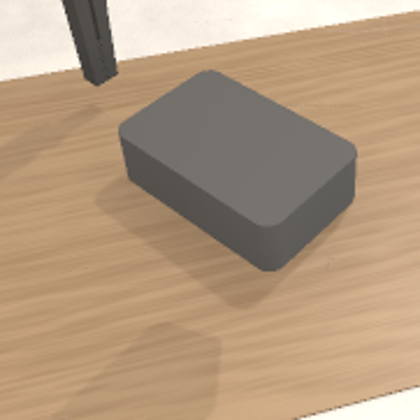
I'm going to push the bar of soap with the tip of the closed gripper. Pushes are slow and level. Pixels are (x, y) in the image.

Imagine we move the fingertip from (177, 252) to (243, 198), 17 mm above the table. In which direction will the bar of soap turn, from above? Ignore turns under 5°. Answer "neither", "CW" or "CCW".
CCW
